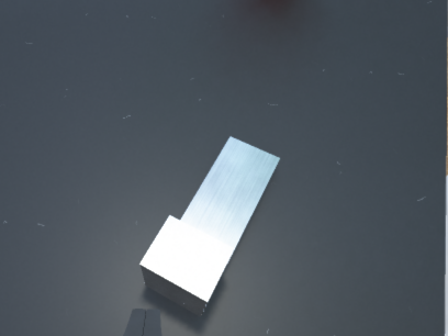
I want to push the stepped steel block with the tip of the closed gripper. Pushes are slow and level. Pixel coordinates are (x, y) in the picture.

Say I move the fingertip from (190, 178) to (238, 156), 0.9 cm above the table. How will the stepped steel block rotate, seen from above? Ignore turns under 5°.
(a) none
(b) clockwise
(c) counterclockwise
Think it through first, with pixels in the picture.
In the picture, it goes mostly right.
The center of mass is at (204, 237). Projected to the push's height, it's at (202, 242).
The push's line passes above the center of mass.
Pushing right, above the center of mass, turns it clockwise.
Answer: b
